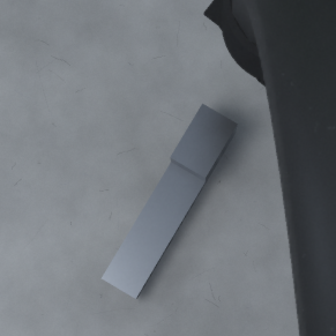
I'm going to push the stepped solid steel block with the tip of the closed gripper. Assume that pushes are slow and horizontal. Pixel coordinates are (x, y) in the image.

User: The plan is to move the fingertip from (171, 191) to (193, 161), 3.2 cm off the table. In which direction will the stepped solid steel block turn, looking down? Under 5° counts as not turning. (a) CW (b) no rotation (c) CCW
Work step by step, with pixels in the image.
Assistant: In the image, it goes mostly up.
The center of mass is at (179, 186).
The push's line passes through the center of mass.
Pushing up, through the center of mass, slides it with almost no turn.
Answer: b
